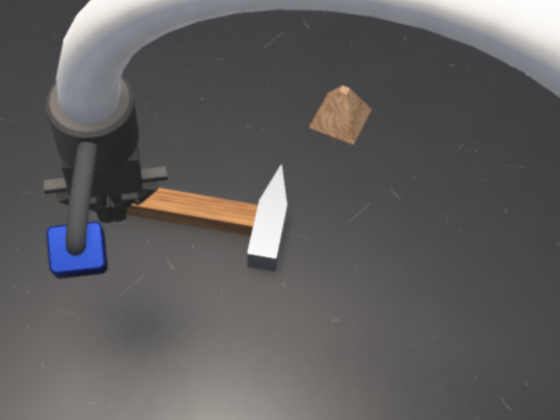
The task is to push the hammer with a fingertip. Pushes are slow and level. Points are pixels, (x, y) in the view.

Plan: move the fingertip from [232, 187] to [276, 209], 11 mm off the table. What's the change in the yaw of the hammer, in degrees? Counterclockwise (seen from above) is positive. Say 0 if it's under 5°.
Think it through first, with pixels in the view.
In the view, it goes mostly right.
The center of mass is at [261, 223].
The push's line passes above the center of mass.
Pushing right, above the center of mass, turns it clockwise.
Answer: -23
